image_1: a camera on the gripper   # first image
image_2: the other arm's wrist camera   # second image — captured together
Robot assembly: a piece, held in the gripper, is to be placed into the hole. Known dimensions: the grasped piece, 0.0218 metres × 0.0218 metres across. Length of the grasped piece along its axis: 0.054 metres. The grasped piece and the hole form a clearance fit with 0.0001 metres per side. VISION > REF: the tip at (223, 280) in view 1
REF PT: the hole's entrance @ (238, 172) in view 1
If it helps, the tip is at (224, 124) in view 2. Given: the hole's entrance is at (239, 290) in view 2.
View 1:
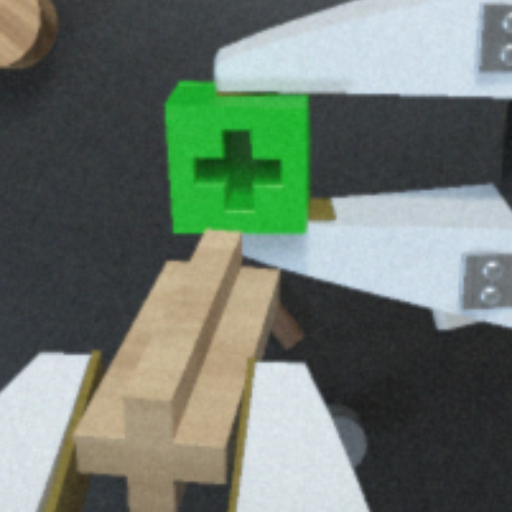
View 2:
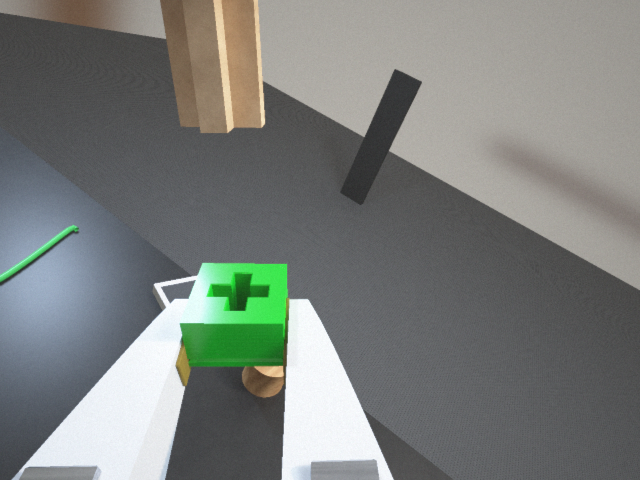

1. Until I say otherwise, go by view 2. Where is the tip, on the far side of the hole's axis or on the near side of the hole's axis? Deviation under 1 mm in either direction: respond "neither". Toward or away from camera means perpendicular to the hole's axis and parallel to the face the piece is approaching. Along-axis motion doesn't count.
near side
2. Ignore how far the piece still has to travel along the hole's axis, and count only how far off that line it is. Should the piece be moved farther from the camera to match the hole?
Yes
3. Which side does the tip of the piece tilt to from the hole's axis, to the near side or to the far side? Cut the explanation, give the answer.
near side
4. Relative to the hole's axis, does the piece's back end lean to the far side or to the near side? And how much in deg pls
5 degrees to the far side
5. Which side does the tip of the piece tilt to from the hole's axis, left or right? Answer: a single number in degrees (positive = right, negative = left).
+1
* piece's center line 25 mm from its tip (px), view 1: (194, 350)
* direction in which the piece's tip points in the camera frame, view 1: [0.04, -0.44, 0.90]
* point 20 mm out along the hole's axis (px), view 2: (234, 245)
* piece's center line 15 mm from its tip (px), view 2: (217, 64)
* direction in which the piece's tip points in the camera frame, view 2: [-0.01, 0.88, 0.48]
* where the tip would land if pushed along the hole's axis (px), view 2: (240, 297)
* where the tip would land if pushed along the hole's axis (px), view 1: (254, 168)
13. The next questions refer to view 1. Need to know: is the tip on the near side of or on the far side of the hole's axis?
near side
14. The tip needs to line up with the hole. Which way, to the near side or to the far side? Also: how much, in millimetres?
2.2 mm to the far side
